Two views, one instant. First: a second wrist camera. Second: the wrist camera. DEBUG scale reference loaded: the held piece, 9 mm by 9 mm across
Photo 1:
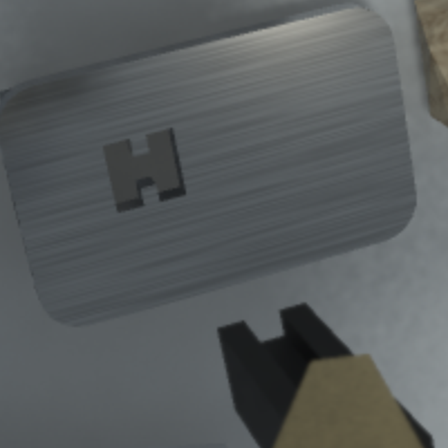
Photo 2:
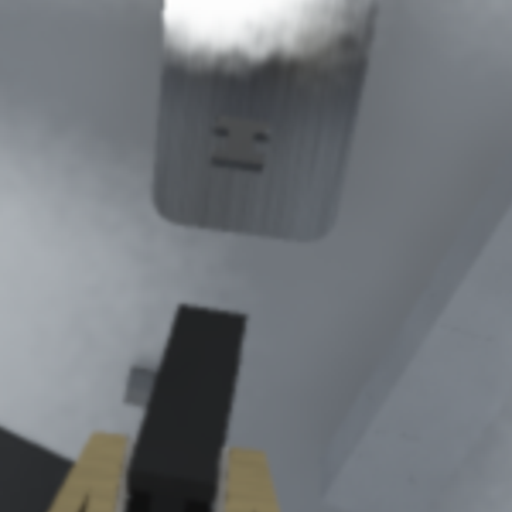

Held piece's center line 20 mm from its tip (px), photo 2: (185, 436)
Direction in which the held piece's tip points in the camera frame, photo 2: [0.12, -0.52, 0.85]
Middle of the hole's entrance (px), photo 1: (145, 170)
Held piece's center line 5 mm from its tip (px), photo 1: (285, 376)
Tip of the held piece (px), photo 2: (209, 337)
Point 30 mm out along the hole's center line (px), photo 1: (196, 241)
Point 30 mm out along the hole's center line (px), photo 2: (228, 216)
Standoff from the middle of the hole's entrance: 62.7 mm
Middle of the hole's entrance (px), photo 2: (239, 144)
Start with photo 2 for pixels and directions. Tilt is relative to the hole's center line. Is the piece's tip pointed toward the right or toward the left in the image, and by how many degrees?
Toward the right, 3°
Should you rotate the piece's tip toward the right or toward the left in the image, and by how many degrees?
Toward the left, 3°
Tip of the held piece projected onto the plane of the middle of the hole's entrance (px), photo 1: (138, 172)
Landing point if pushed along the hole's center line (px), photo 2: (239, 149)
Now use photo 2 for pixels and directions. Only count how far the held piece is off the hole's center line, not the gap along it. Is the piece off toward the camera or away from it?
away
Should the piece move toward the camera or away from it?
toward
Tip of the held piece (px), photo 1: (269, 356)
